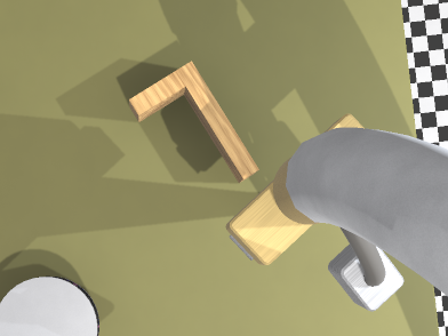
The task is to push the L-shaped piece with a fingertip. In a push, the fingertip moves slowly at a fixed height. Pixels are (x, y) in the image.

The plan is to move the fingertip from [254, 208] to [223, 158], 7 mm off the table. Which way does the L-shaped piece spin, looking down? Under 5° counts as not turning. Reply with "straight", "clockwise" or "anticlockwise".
straight
